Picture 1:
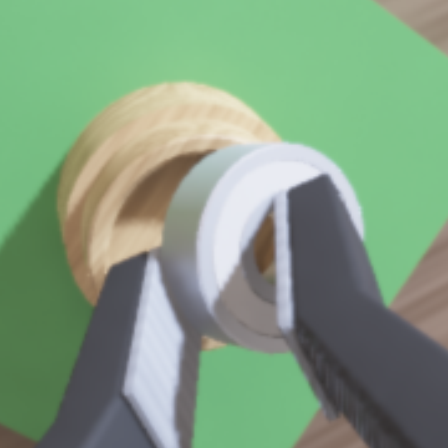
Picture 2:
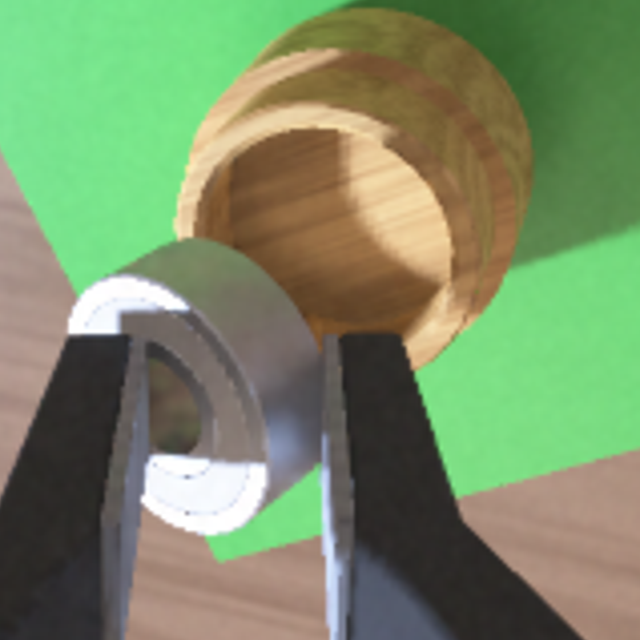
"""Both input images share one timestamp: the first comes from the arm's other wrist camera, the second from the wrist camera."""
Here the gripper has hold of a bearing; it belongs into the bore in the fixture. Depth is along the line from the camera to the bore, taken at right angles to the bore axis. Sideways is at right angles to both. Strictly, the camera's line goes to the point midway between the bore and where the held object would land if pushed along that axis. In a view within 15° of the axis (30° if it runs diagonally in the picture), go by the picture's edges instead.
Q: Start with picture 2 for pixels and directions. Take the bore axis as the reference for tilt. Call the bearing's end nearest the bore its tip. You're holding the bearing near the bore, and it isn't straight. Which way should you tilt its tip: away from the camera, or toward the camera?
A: away
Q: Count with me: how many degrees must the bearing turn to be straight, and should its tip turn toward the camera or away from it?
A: 14 degrees, away from the camera.
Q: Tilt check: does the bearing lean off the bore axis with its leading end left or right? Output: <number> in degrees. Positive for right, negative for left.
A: 20
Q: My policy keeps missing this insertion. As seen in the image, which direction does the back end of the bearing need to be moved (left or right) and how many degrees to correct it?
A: Right, 20 degrees
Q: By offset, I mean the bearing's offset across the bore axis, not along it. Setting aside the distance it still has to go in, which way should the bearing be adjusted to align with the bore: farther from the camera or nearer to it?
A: Nearer
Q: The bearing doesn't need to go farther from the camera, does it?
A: No, it doesn't.
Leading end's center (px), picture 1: (247, 242)
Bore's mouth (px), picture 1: (202, 245)
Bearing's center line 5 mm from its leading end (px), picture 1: (271, 245)
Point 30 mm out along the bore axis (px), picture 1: (260, 347)
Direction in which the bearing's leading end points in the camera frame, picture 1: [-0.62, 0.12, 0.77]
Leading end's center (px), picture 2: (227, 363)
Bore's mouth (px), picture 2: (324, 250)
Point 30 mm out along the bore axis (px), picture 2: (220, 431)
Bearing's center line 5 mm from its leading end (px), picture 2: (185, 390)
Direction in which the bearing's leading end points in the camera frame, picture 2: [0.60, -0.27, 0.75]
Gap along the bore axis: 14.8 mm
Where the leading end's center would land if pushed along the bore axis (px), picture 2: (277, 282)
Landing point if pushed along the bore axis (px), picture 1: (220, 202)
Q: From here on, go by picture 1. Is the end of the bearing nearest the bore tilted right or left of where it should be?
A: left
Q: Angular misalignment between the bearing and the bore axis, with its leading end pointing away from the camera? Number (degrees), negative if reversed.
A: 1
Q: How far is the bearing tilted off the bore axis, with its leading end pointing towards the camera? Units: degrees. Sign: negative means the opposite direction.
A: -1
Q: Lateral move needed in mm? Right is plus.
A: -4.7 mm
